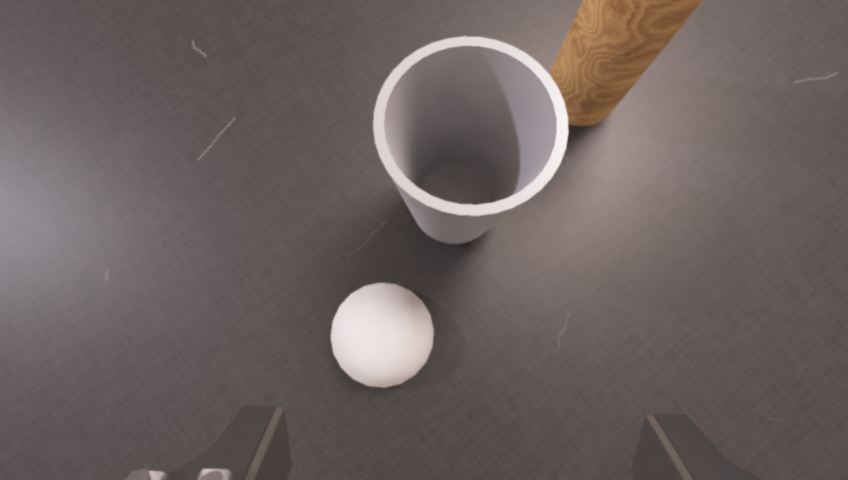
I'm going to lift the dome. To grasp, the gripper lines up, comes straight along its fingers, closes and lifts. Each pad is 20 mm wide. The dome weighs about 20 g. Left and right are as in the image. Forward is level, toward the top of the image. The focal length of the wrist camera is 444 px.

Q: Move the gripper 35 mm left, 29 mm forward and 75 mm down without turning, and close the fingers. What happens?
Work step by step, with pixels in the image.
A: Open fingertips: (264, 328) and (471, 332)
Their height above the table: 24 mm
Way in: clear.
The fingers overlap it by 6 mm from their tips.
They meet a corner or a slope.
That's too steep for friction to hold.
Answer: It slips out of the fingers as they lift.
